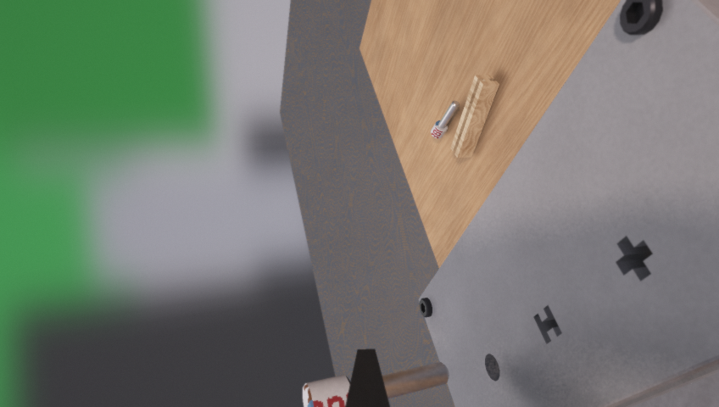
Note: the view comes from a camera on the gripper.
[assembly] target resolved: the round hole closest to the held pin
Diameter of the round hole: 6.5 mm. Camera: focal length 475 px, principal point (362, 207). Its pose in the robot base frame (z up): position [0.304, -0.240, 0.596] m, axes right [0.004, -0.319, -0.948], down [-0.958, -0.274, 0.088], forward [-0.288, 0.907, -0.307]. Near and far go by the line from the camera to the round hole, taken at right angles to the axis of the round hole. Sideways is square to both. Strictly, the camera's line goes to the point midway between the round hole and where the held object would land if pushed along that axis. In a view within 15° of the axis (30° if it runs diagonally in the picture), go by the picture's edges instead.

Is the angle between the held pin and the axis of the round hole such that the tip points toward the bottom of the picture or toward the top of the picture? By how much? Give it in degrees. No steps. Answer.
1.3° up
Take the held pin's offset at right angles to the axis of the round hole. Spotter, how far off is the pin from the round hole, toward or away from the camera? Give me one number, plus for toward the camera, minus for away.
-4 mm
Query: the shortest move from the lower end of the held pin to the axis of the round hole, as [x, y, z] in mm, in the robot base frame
[1.4, -3.6, 0.0]
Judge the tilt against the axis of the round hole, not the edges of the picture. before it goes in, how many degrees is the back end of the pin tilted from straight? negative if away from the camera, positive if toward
+1.9°
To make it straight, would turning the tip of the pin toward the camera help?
Yes
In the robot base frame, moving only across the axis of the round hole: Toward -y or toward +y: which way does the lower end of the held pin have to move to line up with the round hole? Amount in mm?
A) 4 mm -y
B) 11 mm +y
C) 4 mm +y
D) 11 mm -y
A
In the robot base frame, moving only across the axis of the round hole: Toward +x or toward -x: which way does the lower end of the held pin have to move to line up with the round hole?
+x
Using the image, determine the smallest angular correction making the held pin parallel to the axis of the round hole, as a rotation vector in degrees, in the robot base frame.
[-2, 0, 0]
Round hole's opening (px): (492, 367)
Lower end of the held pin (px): (445, 372)
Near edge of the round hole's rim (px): (498, 365)
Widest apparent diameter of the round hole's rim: 28 px
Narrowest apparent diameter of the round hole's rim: 13 px
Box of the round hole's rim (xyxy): [484, 353, 499, 380]
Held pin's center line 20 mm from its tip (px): (370, 390)
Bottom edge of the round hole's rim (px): (496, 380)
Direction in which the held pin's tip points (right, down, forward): [0.93, -0.10, 0.34]
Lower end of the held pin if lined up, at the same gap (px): (452, 375)
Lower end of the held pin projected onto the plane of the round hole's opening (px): (483, 363)
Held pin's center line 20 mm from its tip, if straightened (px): (369, 388)
